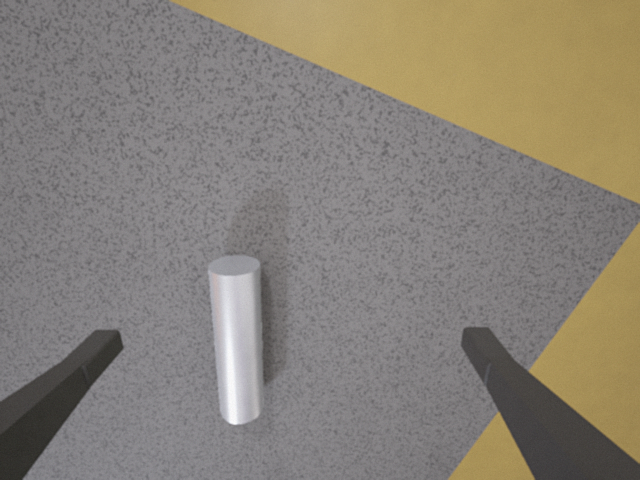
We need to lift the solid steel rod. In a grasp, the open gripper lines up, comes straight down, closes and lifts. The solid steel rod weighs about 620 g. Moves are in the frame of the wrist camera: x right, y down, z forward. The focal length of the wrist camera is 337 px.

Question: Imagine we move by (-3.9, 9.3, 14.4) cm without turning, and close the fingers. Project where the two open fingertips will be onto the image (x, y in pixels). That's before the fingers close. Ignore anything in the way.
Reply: (184, 407) and (325, 407)

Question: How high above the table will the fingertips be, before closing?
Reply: 1.0 cm

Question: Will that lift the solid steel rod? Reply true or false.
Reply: false
